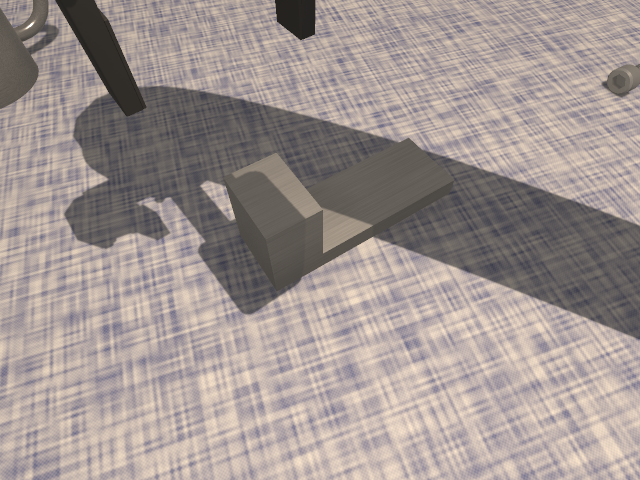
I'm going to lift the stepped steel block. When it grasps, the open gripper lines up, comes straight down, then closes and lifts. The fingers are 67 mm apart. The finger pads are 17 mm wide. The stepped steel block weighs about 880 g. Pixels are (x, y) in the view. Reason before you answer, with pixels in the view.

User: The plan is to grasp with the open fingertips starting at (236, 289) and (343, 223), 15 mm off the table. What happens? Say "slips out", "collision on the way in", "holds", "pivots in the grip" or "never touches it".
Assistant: Way in: clear.
The fingers overlap it by 36 mm from their tips.
Width at the pads: 29 mm
Once gripped, the pads press on it head-on.
Weight: about 880 g
Center of mass: (320, 211), 32 mm horizontally from the middle of where it's gripped
The pads can hold that.
Answer: holds
